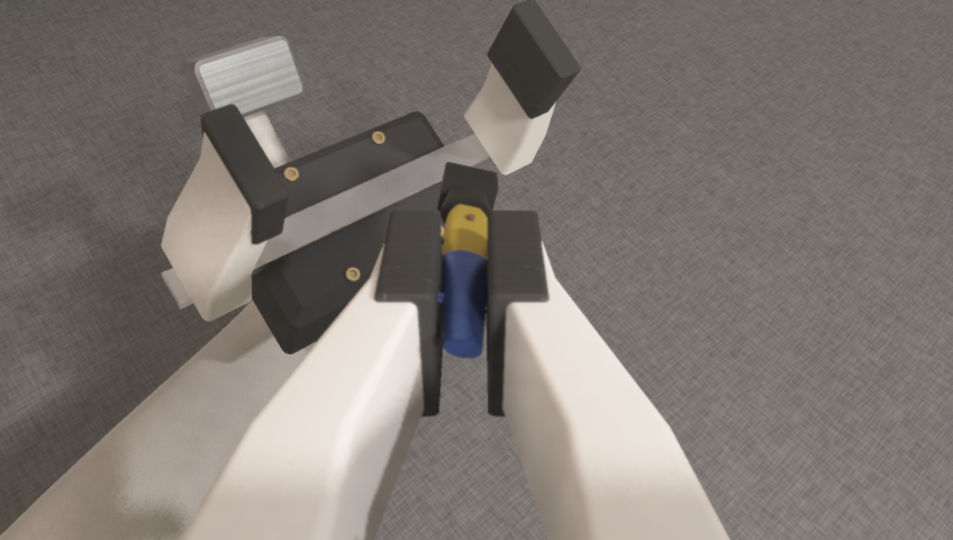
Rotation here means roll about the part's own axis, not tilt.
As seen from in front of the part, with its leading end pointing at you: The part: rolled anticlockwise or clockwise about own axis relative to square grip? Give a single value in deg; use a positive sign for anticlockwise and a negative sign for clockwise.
13
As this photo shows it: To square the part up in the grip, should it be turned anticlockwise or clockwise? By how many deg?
Anticlockwise, 13 degrees
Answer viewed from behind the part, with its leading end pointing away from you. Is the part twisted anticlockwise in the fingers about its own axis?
No
